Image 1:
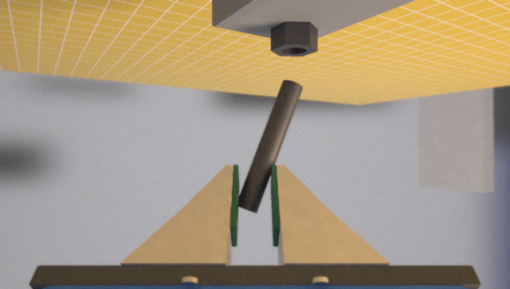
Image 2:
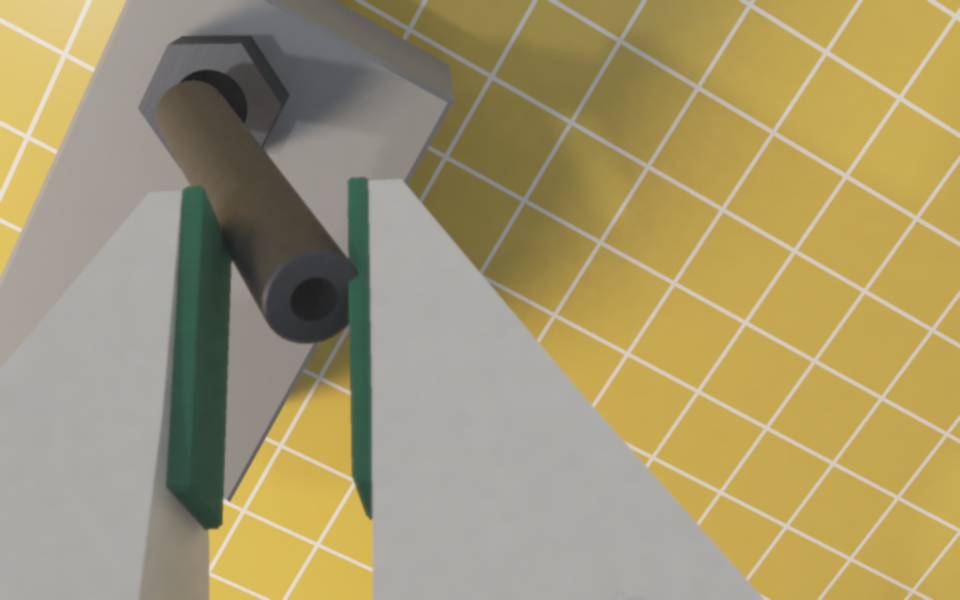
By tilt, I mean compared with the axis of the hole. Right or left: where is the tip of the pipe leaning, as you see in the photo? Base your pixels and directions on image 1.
right

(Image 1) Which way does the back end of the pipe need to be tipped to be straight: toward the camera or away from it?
The back end needs to be tipped away from the camera.

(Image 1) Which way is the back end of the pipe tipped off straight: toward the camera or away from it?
The back end is tipped toward the camera.

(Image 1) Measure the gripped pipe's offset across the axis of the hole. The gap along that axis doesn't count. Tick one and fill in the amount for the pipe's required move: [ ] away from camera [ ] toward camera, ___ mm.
Toward camera, 1.2 mm
